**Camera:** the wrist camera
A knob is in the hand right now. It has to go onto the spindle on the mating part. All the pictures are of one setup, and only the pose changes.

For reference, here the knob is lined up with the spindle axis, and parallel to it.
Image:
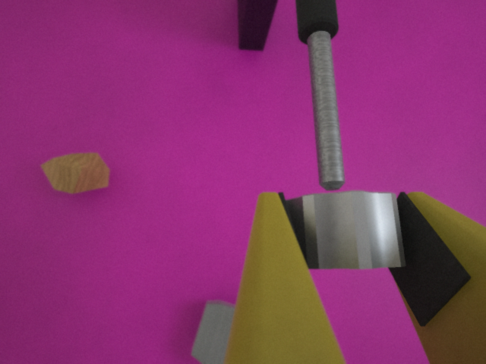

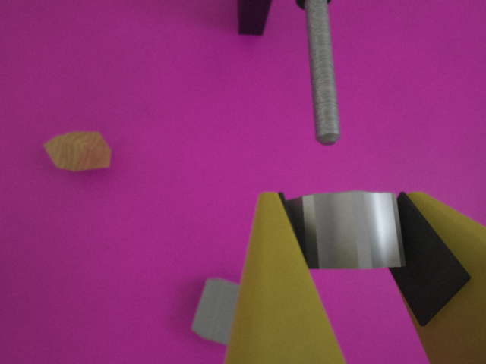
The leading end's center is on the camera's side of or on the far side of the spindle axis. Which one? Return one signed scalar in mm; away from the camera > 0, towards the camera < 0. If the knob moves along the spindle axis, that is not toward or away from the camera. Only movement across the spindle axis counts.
+0.1
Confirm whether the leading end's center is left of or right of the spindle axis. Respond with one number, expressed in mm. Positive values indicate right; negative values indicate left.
0.0
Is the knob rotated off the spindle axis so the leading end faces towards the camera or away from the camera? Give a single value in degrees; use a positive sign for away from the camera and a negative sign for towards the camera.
0.0
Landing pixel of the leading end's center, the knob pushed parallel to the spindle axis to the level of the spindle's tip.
(328, 143)
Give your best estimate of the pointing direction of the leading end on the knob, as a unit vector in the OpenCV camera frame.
[-0.03, -0.98, 0.22]
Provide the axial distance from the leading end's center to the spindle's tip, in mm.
13.8

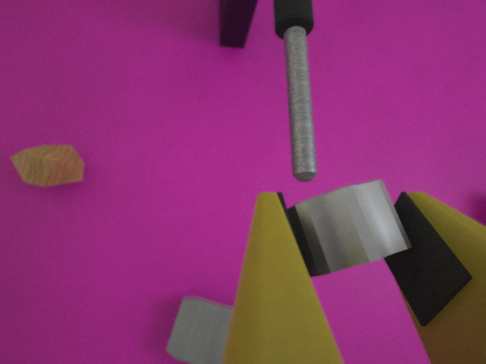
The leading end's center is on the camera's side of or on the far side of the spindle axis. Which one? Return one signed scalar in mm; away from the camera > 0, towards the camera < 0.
-0.1
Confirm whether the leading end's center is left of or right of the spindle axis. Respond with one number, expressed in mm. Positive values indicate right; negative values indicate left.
+4.1
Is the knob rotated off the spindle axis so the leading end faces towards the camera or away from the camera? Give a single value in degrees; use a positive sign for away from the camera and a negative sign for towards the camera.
0.0
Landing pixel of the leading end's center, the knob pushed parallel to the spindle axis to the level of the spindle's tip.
(323, 179)
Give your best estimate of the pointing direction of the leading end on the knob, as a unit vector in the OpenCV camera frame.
[-0.28, -0.92, 0.27]
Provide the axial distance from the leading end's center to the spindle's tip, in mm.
5.2

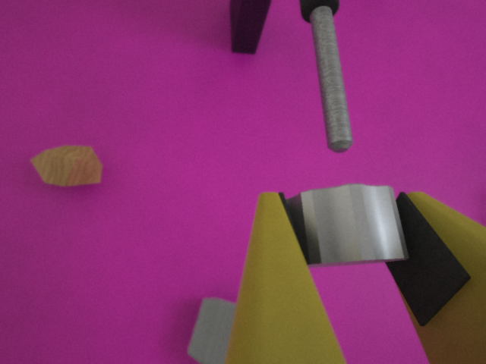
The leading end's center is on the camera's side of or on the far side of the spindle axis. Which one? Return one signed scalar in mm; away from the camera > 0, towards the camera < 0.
+0.6
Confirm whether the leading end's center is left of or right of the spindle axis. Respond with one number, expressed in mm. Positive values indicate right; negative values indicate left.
-3.5
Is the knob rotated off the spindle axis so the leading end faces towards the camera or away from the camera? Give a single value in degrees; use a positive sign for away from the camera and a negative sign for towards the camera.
+1.8
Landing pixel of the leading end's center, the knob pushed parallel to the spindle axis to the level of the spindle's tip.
(325, 153)
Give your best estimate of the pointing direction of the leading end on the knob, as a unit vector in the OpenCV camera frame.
[-0.06, -0.95, 0.32]
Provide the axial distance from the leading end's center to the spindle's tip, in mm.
11.6
